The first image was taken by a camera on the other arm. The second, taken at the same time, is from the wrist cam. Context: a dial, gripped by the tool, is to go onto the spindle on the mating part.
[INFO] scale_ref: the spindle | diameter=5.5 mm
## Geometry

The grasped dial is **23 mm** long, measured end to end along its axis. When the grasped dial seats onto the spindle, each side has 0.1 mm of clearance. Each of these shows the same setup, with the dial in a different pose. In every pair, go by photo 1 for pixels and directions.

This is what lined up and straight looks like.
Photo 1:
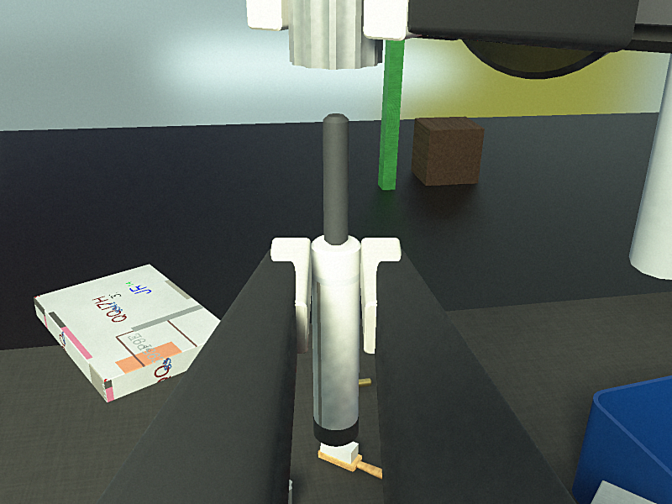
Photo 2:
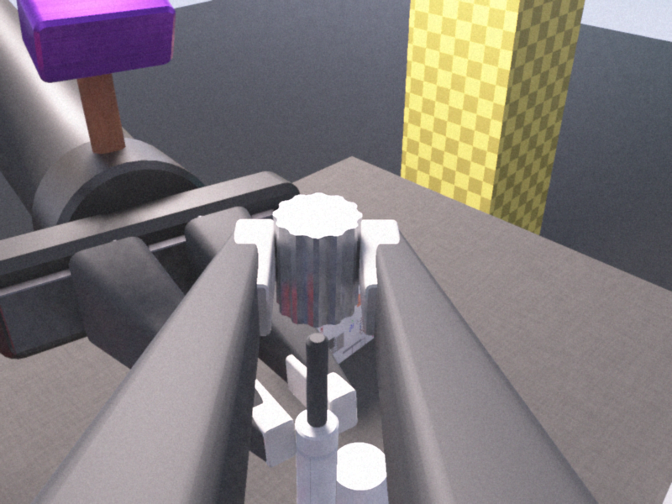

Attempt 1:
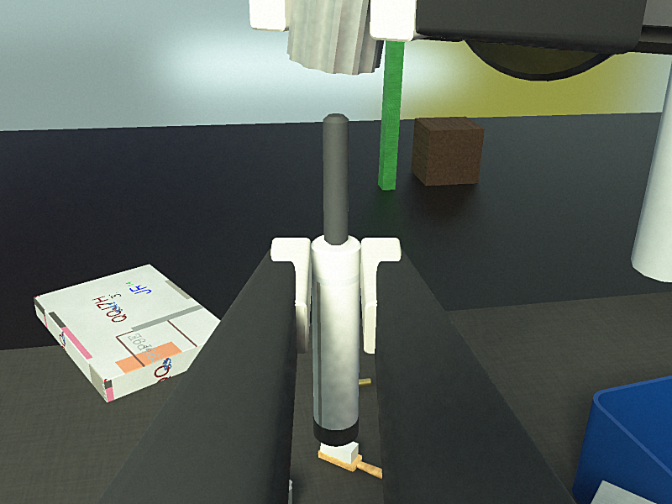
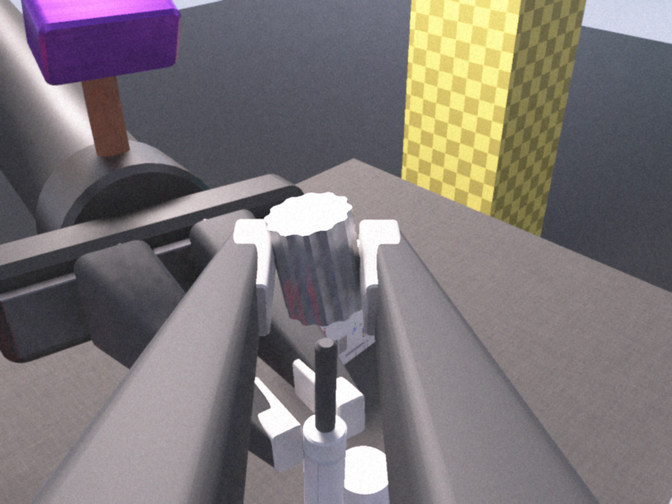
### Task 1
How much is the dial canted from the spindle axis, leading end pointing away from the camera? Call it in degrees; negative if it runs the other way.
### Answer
7.3
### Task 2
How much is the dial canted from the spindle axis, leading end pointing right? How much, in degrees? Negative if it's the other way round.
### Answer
-7.5
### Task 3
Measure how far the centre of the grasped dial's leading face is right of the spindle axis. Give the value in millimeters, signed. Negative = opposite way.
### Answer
-0.5
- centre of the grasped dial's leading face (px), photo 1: (333, 59)
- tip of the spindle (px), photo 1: (335, 115)
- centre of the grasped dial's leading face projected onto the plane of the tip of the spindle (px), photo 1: (333, 116)

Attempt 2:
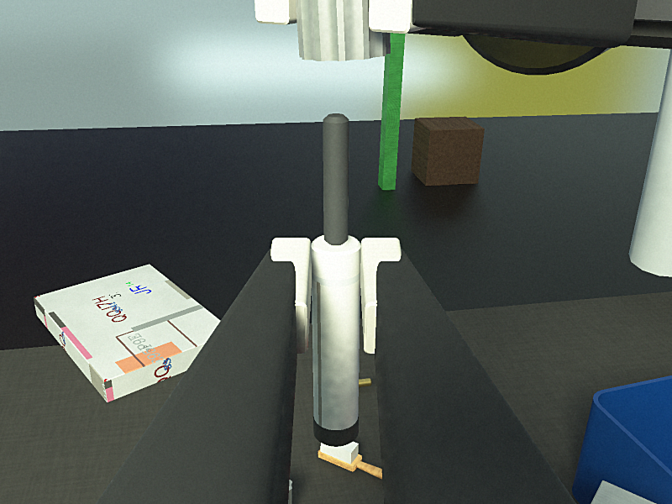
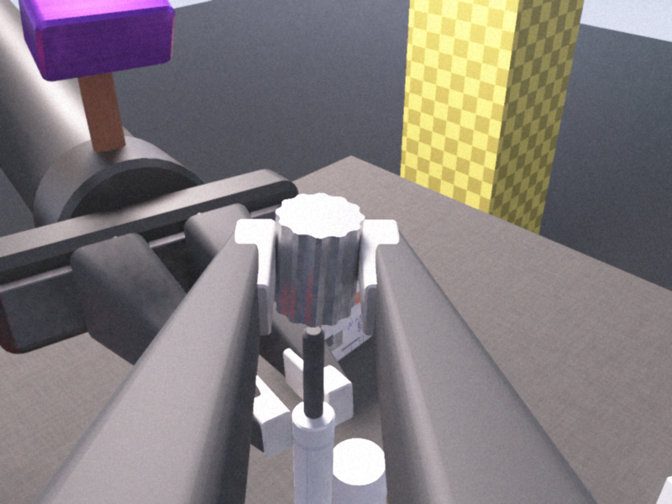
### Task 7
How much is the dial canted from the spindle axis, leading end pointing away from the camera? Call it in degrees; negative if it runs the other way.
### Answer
-1.7
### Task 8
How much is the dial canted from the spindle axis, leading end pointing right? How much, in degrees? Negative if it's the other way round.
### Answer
2.8
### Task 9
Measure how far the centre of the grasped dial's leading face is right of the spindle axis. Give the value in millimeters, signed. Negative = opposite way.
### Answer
1.8
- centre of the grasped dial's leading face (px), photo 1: (344, 55)
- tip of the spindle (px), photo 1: (335, 115)
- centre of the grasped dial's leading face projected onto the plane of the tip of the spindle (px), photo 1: (344, 111)

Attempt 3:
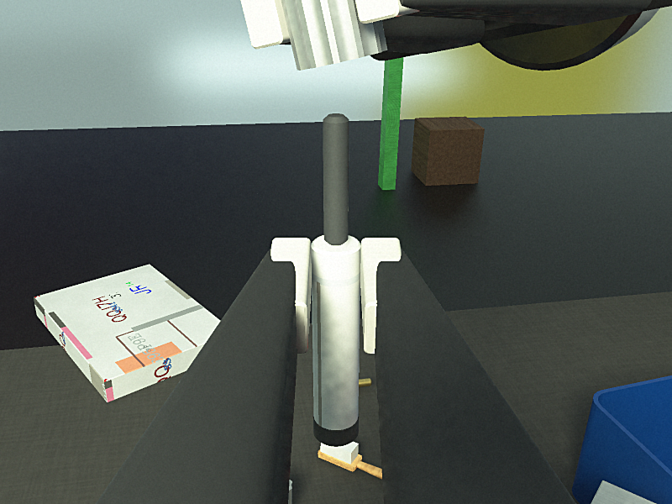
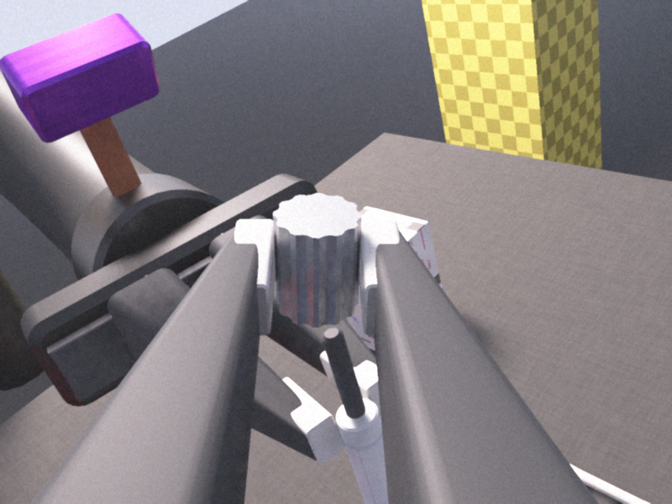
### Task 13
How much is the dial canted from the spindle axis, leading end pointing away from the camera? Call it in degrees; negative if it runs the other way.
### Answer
-6.8
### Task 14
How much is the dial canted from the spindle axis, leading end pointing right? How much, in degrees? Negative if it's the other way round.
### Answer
12.4
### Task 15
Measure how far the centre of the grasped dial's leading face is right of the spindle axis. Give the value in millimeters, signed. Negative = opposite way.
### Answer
1.2
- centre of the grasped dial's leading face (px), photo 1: (341, 60)
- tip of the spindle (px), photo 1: (335, 115)
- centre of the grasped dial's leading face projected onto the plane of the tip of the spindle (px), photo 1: (341, 114)

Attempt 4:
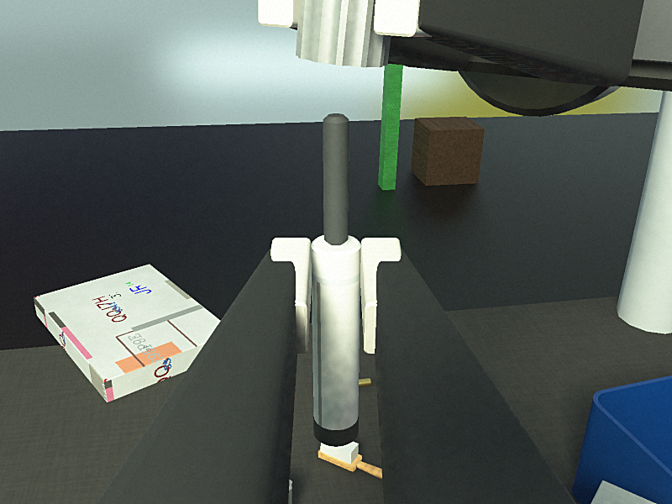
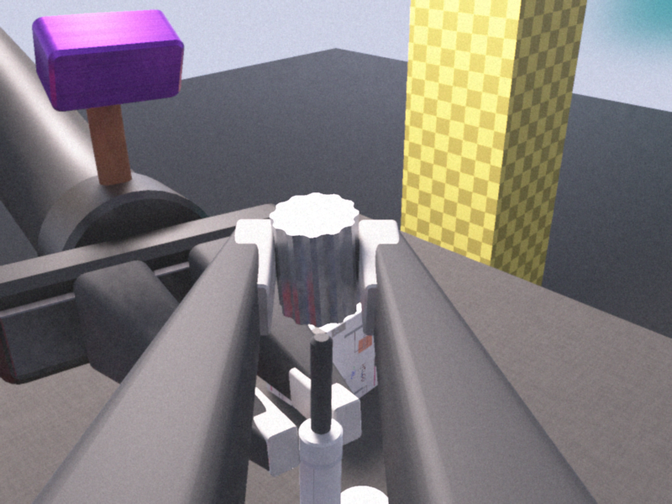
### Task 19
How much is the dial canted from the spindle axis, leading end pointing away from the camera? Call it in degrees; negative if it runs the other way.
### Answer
-2.6
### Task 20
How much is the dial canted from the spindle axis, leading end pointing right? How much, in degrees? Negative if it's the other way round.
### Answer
-5.7
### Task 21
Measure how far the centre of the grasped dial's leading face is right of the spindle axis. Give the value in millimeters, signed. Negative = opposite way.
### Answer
1.1
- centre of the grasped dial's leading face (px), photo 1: (341, 60)
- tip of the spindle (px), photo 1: (335, 115)
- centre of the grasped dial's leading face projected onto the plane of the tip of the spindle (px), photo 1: (341, 114)

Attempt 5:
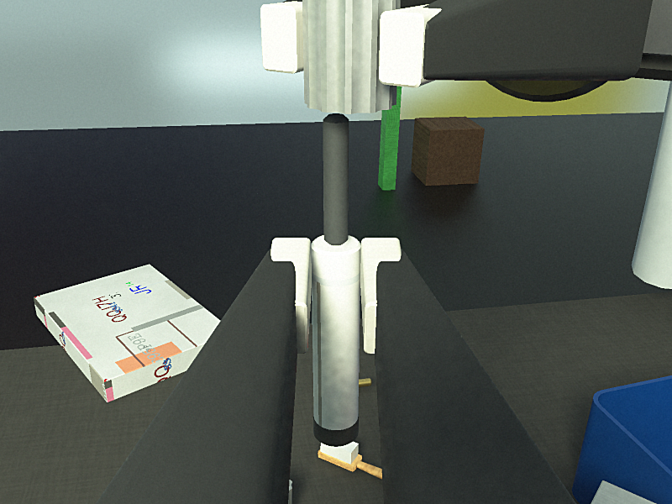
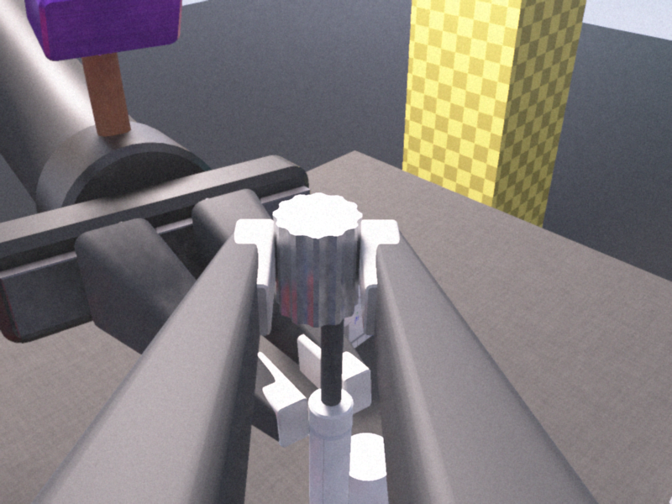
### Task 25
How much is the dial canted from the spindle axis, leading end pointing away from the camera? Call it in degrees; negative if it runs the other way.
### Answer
0.0
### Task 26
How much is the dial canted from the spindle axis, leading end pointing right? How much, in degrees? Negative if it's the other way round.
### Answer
0.0
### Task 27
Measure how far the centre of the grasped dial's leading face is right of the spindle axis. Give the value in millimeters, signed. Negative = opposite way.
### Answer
2.9
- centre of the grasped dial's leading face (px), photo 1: (350, 103)
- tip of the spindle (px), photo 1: (335, 115)
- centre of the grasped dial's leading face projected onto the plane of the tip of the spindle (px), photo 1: (350, 117)
